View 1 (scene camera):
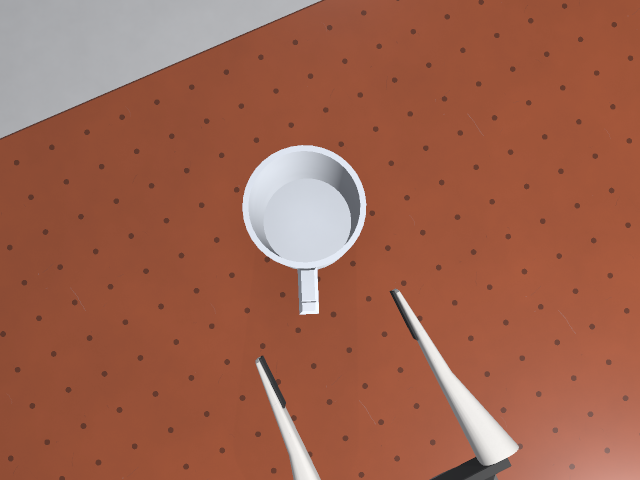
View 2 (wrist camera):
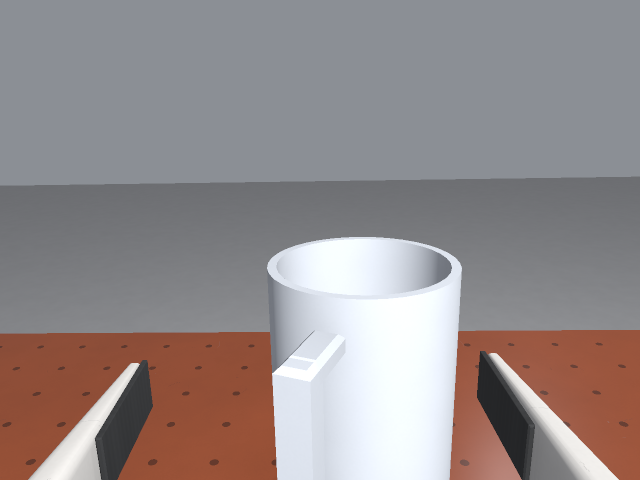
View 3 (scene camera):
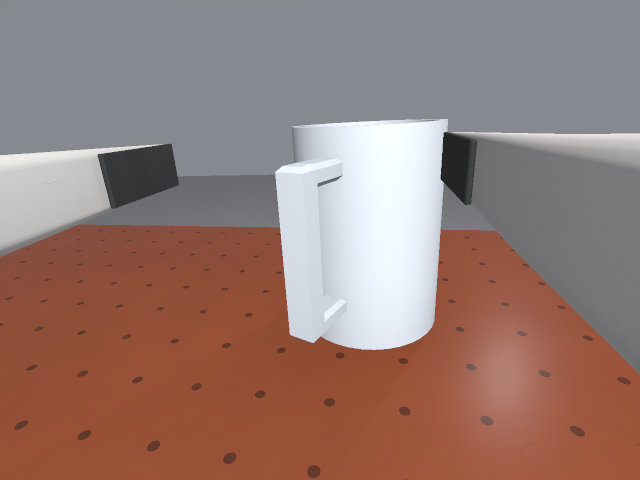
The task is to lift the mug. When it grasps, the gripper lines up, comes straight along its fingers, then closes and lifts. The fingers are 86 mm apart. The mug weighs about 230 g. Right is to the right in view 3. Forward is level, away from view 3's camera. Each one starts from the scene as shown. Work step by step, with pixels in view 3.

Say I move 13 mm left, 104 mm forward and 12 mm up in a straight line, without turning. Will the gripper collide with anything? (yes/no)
Path of the gripper's tip: (300, 160) to (287, 120)
Height above the table: 94 mm to 106 mm
After 37 mm, a finger hits the mug at (402, 123).
Answer: yes

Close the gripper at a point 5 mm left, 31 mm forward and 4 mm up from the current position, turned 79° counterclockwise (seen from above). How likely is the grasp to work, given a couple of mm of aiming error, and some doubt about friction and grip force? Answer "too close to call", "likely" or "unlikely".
Open fingertips: (231, 153) and (326, 134)
Their height above the table: 98 mm
Way in: a finger hits the mug at (446, 119).
Answer: unlikely

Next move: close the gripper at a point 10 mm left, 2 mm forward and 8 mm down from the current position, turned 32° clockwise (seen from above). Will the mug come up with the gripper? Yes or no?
Open fingertips: (201, 177) and (384, 201)
Their height above the table: 86 mm
Way in: clear.
Between the pads: nothing. They close 9 mm short of it.
Answer: No
